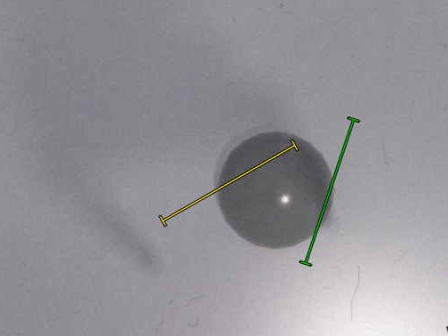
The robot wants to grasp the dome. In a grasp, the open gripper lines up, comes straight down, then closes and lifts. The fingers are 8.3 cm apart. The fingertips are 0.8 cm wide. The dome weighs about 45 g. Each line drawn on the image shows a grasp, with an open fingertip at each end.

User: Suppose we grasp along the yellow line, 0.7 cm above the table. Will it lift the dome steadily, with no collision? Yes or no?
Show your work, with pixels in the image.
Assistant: Open fingertips: [162, 220] and [294, 145]
Way in: a finger hits the dome at [300, 143].
Answer: No
